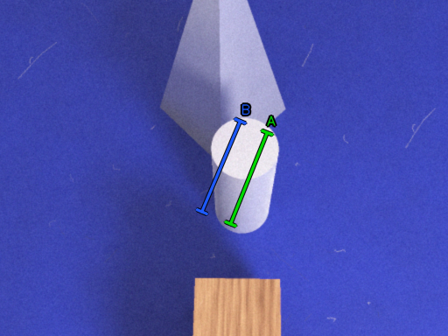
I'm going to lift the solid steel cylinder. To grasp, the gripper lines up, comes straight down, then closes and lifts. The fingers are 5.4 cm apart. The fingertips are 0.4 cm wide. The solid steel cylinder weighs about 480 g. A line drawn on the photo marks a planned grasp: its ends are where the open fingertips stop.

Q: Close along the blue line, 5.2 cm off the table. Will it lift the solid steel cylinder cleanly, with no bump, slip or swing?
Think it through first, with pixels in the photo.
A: Open fingertips: (201, 211) and (240, 121)
Way in: clear.
The fingers overlap it by 2.9 cm from their tips.
They meet a corner or a slope.
That's too steep for friction to hold.
Answer: No.
